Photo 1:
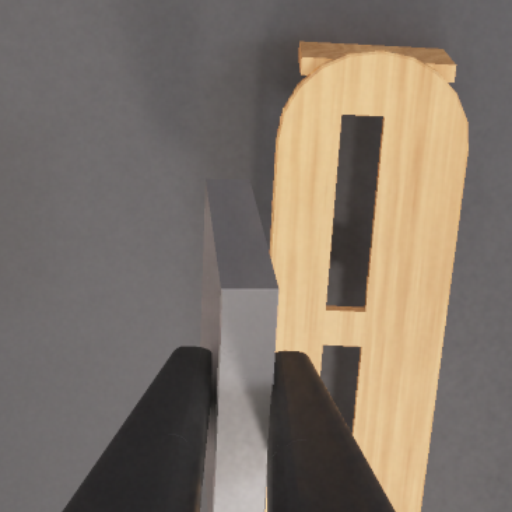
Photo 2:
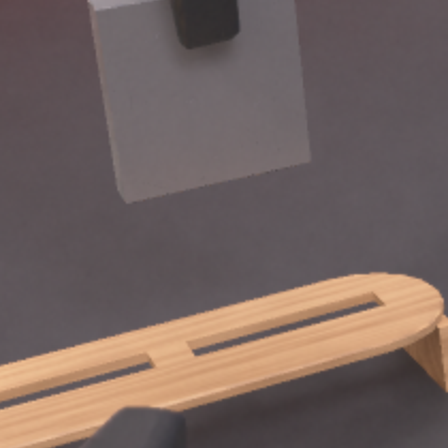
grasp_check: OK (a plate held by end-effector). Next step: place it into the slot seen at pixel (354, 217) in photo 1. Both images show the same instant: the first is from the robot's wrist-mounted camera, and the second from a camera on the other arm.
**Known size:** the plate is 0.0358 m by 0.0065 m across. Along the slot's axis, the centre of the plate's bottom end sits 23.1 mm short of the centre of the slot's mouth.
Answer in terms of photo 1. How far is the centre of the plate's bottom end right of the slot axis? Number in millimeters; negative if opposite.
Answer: -22.0
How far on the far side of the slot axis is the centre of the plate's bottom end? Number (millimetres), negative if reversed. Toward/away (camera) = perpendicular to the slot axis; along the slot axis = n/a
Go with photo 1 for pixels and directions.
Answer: 1.4
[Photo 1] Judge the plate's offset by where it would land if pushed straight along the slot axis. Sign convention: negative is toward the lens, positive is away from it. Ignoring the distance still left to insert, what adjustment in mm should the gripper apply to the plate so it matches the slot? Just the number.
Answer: -1.4
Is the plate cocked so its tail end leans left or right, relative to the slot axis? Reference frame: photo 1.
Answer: Right
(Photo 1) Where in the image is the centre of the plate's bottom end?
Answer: [223, 289]
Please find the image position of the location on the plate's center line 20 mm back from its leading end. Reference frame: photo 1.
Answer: [232, 352]
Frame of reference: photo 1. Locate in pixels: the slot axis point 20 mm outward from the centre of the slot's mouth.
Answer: [364, 263]
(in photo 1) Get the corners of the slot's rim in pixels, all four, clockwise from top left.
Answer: [341, 114], [384, 116], [365, 312], [325, 310]
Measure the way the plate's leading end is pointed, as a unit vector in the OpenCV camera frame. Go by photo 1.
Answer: [-0.10, -0.36, 0.93]
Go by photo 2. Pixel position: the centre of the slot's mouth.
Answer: [287, 323]
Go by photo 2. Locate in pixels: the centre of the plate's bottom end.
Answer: [215, 176]
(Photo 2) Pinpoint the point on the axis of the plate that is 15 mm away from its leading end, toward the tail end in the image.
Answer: [206, 103]
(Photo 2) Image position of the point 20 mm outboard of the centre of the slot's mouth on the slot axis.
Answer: [271, 223]
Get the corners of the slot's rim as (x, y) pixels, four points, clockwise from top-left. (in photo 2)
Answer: [185, 341], [372, 291], [386, 305], [195, 356]
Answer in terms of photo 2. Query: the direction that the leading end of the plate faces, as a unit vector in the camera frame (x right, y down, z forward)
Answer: [0.02, 0.89, 0.45]
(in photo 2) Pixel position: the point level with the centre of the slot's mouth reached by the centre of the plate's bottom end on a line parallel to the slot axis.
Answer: [233, 287]
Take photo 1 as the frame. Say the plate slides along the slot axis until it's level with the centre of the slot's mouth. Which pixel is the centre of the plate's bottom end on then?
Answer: [228, 232]
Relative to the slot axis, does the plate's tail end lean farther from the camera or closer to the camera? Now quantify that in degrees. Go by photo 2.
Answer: 6° closer
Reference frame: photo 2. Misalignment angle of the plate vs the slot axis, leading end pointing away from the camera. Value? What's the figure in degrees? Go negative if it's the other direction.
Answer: 6
